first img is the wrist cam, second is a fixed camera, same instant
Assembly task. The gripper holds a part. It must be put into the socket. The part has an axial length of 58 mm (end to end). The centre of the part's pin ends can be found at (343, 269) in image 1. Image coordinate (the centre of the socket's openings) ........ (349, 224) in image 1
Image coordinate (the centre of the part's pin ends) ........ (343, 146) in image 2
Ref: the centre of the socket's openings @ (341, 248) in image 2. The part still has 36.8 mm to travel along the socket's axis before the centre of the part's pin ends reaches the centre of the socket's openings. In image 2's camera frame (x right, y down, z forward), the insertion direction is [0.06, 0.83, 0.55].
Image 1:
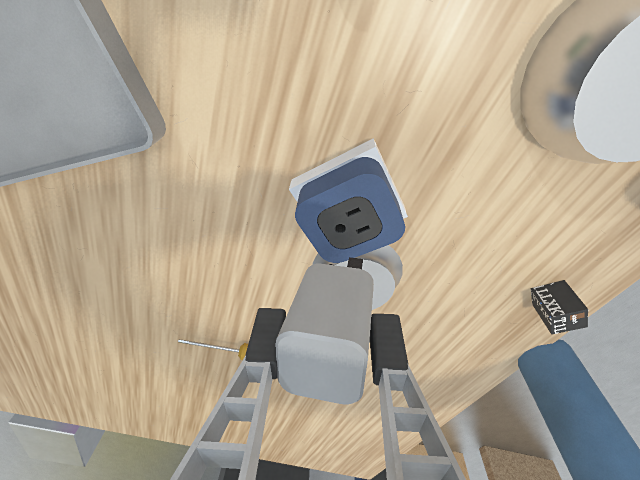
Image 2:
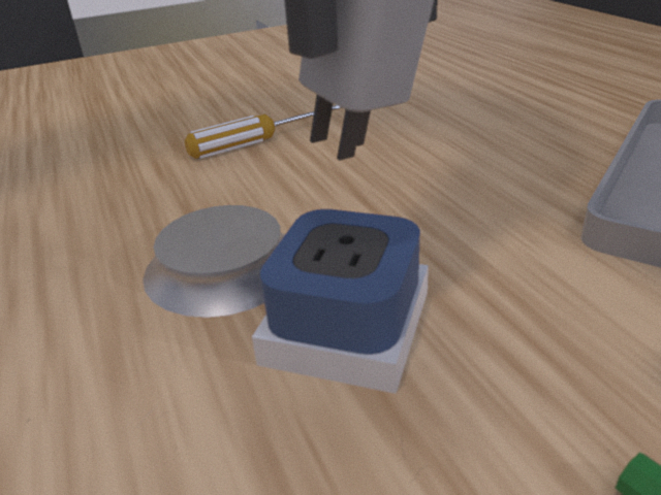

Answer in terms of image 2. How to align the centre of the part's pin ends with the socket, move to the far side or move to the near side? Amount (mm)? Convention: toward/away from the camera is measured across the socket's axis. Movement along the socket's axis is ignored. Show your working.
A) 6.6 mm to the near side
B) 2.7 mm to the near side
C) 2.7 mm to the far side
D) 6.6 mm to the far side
Image 2: tip at (343, 146), socket at (341, 248)
Image 1: tip at (343, 269), socket at (349, 224)
Let g be the gap along the axis, d the offset away from image 2's camera, and s the offset to the right in image 2
s ≈ 2.4 mm
In image 2 it looks 32.1 mm out along the axis: 0.83 g + 0.55 d = 32.1
In image 1 it looks -3.6 mm across the axis (right is positive): -0.74 d - 0.68 s = -3.6
Solving: g = 36.9 mm, d = 2.7 mm
Answer: B
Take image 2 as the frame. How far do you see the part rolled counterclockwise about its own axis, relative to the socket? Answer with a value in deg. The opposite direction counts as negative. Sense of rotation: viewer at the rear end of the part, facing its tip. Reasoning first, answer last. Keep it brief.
Across its tip, its midline runs from (328, 137) to (358, 156)
Matched to the socket, that would run from (322, 140) to (364, 153)
So it's rolled about 30° clockwise
Answer: -30
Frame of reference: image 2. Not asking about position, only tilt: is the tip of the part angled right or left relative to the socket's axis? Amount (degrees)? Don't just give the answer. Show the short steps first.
Tip at (343, 146)
30 mm back along its center line: (361, 52)
If it were straight, that would be at (338, 50)
The difference has a component of 22.3 px right
At about 3.49 px/mm, that's 22.3 / 3.49 = 6.4 mm
Its rear end leans asin(6.4 / 30) = 12° that way, so its tip points left
Answer: 12° left
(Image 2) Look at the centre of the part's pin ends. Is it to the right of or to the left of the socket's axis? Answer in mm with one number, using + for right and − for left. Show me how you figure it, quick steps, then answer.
Tip at (343, 146), socket at (341, 248)
Gap along the axis ≈ 36.8 mm
Pushed straight in, it lands at (348, 244)
Its miss has a component of 6.9 px right
Scale that way ≈ 2.88 px/mm
Offset = 6.9 / 2.88 = 2.4 mm
Answer: 2.4
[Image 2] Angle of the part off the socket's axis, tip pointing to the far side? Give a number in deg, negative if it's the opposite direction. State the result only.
1
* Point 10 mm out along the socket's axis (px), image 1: (350, 235)
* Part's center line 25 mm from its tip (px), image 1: (335, 303)
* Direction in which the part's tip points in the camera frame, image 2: [-0.16, 0.81, 0.56]
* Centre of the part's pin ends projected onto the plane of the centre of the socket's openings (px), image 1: (343, 224)
